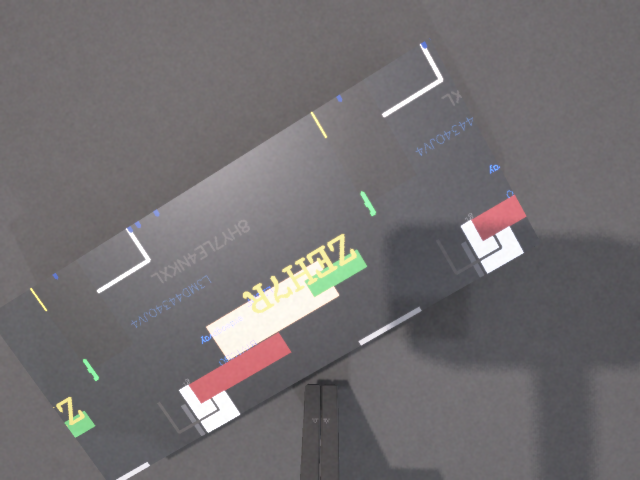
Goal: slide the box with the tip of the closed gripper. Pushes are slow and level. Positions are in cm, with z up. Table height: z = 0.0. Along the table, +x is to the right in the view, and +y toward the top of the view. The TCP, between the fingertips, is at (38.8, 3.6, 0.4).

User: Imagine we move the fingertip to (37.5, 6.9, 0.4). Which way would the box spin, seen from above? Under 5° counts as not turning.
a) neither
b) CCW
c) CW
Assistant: a

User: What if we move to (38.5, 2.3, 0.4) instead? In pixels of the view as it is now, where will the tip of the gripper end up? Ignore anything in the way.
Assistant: (312, 439)

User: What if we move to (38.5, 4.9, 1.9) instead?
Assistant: (307, 378)

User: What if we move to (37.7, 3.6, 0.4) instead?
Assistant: (282, 398)

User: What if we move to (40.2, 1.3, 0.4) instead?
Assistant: (368, 468)
